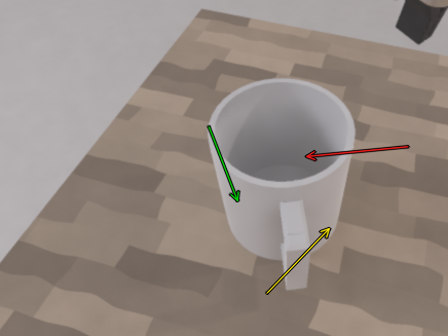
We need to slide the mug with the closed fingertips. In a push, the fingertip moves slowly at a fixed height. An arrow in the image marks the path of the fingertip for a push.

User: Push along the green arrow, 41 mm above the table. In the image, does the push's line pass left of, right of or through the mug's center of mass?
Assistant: Left of it

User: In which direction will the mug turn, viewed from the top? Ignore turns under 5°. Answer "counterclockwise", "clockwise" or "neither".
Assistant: counterclockwise
